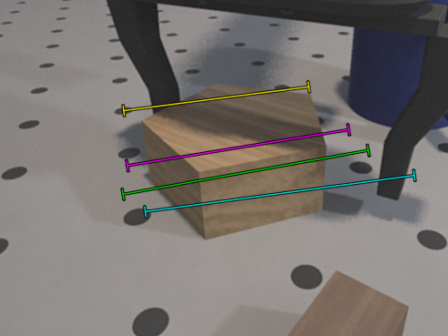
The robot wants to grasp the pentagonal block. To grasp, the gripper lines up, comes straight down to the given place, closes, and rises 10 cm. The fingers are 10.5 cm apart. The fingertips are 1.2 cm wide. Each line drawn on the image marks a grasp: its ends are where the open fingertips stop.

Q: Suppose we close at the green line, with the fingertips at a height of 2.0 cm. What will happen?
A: It's held firmly, and lifts cleanly.
